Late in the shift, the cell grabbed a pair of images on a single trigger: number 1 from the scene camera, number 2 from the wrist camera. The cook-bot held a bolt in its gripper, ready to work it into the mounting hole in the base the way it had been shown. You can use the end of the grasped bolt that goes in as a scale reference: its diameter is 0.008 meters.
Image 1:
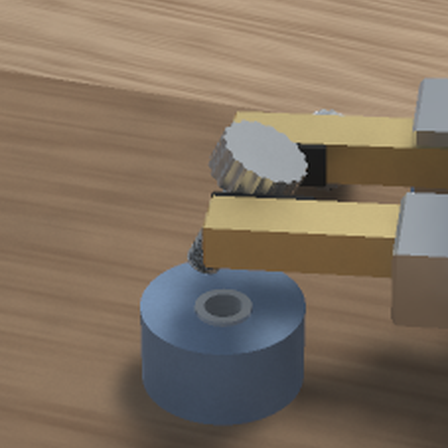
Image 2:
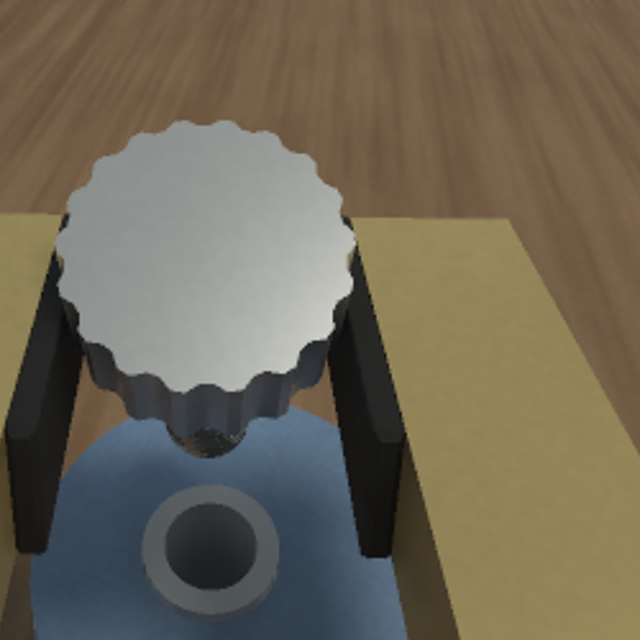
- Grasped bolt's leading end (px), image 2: [207, 414]
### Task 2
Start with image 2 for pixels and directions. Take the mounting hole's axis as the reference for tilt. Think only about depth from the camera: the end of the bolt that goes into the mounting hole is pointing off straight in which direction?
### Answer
Away from the camera
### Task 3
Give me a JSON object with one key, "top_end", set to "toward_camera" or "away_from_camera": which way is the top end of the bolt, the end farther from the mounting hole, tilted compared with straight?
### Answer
{"top_end": "toward_camera"}
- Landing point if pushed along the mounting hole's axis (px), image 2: [206, 501]
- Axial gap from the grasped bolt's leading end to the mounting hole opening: 0.0113 m
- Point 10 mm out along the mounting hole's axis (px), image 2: [211, 465]
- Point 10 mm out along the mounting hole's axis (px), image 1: [223, 268]
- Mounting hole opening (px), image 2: [210, 544]
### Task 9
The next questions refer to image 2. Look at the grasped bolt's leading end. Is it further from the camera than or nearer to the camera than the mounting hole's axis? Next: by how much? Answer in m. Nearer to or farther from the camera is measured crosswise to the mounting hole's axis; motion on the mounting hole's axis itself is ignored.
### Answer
0.0045 m further
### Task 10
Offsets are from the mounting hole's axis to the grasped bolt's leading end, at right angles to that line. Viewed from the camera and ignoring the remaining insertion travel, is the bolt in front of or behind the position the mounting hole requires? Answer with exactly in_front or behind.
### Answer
behind
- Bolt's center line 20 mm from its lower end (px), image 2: [206, 321]
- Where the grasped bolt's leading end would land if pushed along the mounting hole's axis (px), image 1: [203, 304]
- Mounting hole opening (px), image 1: [223, 305]
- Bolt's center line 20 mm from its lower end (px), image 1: [241, 194]
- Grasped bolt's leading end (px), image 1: [202, 262]
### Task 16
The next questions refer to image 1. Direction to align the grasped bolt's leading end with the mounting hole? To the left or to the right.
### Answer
Right
